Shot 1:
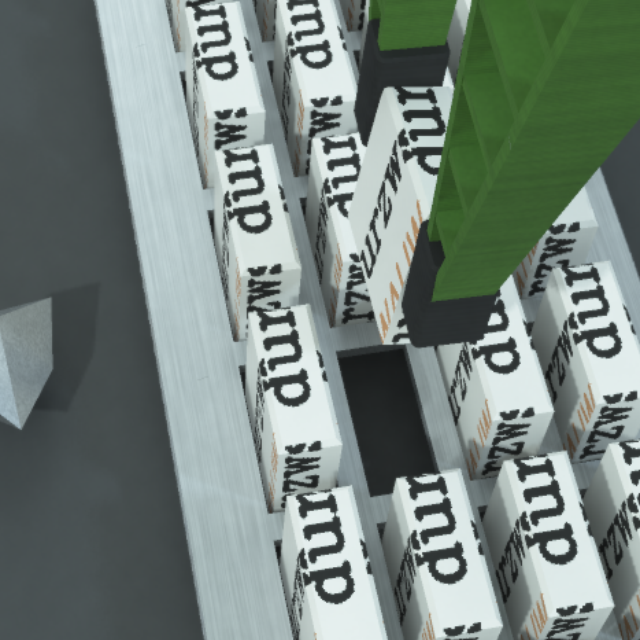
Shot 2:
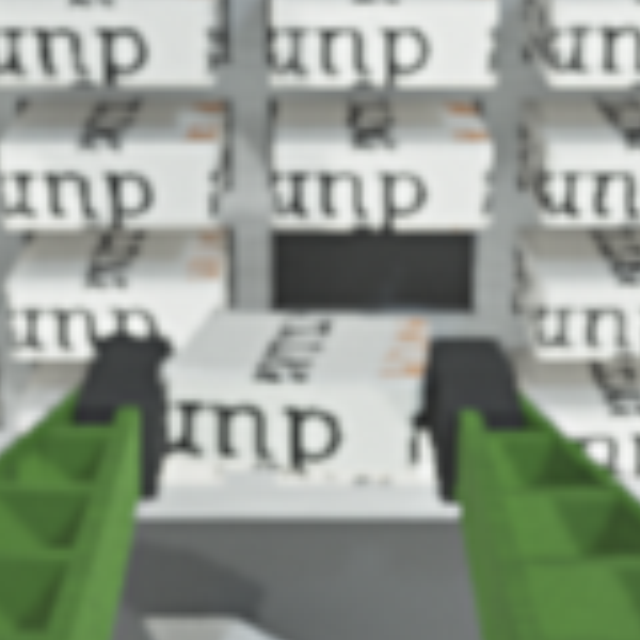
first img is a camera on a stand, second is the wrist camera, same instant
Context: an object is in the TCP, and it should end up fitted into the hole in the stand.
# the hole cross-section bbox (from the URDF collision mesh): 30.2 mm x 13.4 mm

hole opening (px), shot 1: [387, 416]
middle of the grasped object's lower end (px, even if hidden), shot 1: [394, 280]
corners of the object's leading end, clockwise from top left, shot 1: [353, 222], [403, 221], [438, 340], [385, 343]
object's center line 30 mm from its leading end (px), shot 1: [435, 157]
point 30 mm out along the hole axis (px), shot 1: [404, 335]
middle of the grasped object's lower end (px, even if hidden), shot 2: [318, 357]
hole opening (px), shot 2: [373, 270]
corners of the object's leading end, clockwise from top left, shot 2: [217, 318], [422, 327], [419, 397], [217, 387]
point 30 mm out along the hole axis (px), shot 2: [382, 343]
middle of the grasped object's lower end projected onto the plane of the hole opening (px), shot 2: [317, 272]
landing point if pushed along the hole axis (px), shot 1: [376, 378]

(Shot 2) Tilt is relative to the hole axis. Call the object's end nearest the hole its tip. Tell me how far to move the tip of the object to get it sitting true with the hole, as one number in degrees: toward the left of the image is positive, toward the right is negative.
6°

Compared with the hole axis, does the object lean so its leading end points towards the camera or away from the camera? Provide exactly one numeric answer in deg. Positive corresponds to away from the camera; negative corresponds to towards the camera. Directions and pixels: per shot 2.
+8

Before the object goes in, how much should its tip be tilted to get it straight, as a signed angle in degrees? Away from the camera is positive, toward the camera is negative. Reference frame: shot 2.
-8°
